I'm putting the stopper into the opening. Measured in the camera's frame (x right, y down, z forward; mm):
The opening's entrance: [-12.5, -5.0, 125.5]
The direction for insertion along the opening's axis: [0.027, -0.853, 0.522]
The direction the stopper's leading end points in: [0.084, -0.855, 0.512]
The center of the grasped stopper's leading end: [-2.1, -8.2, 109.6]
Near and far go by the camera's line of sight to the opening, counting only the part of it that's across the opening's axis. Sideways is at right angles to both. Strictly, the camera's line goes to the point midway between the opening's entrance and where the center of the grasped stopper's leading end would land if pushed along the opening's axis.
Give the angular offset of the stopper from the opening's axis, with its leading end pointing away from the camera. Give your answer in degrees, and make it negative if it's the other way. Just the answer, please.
-1

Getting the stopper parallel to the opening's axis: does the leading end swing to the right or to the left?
left

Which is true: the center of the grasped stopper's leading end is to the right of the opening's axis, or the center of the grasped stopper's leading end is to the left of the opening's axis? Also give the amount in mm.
9.1 mm right

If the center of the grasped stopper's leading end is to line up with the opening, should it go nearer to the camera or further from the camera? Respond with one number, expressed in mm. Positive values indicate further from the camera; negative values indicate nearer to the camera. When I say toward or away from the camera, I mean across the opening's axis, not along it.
16.2
